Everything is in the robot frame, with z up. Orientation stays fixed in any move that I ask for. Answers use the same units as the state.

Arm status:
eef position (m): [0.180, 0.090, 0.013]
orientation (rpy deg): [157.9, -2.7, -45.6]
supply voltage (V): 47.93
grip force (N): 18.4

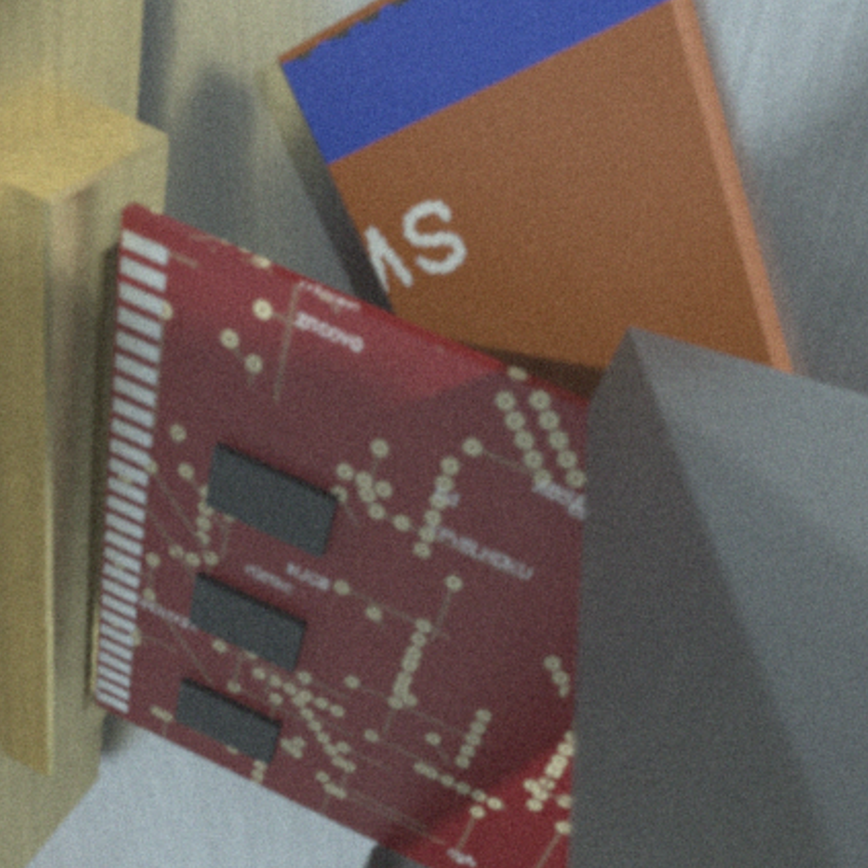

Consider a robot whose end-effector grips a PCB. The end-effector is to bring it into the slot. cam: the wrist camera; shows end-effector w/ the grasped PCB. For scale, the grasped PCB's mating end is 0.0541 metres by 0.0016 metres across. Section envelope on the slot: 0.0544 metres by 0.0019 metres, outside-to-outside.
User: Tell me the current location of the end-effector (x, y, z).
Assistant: [0.180, 0.090, 0.013]
